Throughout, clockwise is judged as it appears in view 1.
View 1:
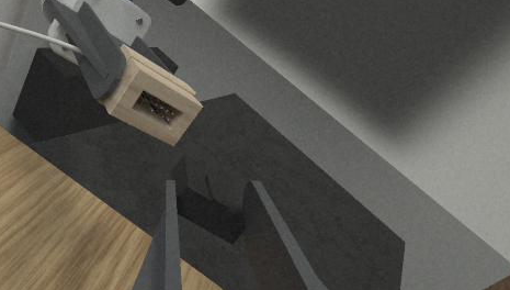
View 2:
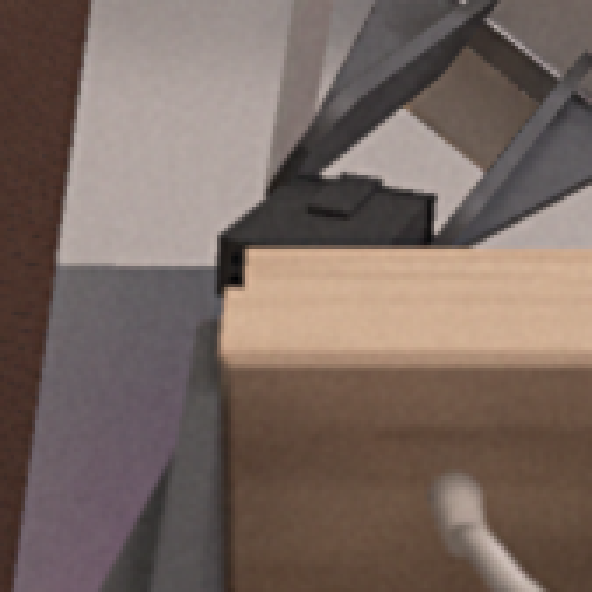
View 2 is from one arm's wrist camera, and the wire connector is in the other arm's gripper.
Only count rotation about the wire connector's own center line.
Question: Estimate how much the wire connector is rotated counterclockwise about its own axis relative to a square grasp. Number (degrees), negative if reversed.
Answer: -32
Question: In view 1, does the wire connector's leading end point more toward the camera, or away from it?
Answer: Away
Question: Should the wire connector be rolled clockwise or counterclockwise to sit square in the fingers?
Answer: Counterclockwise
